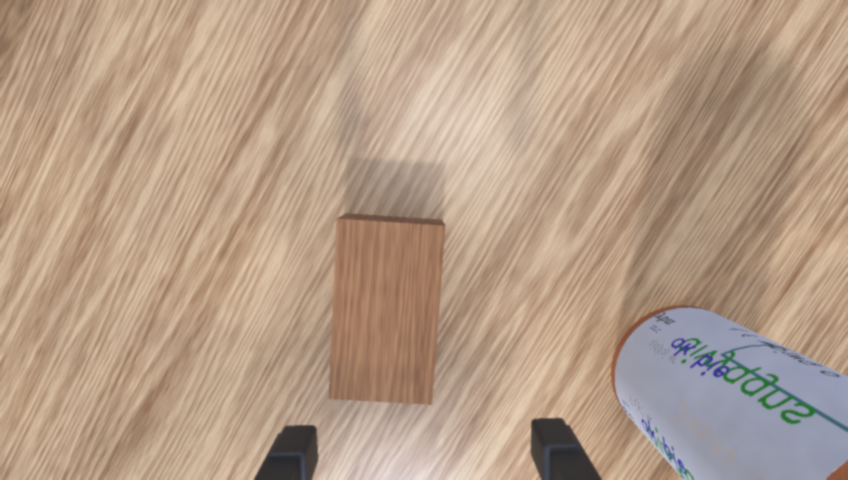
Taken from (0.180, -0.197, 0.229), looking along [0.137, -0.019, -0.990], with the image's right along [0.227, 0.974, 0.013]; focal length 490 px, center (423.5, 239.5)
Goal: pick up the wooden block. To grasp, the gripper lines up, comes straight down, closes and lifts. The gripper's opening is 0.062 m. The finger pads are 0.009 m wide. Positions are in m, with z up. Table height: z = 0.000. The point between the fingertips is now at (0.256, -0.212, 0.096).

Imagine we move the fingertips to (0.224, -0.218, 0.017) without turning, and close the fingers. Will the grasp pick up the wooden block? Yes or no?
Yes
